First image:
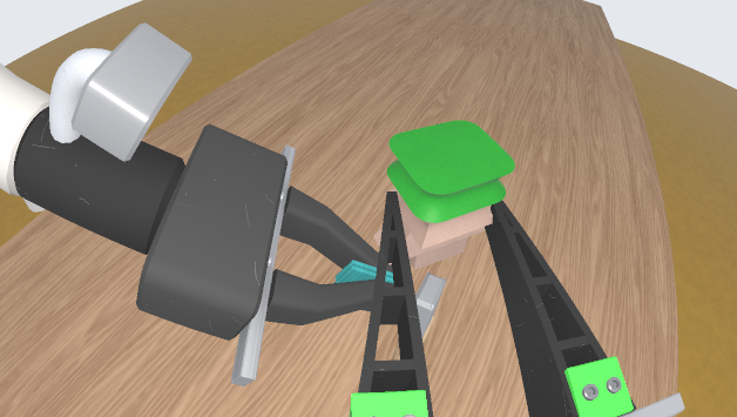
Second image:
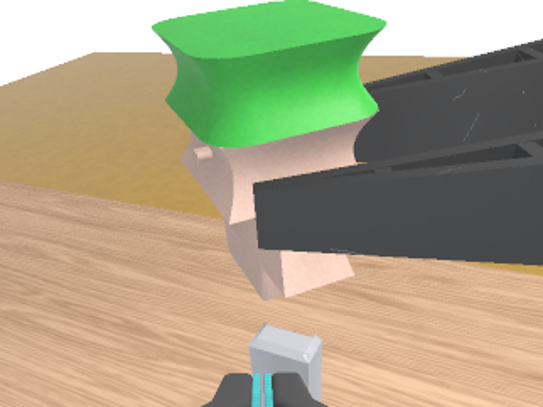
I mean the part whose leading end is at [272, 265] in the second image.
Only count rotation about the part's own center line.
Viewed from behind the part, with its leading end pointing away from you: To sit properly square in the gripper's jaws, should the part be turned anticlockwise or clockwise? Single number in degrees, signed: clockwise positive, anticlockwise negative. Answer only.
+19

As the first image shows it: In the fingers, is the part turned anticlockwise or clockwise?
anticlockwise

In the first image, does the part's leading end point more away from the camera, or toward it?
away
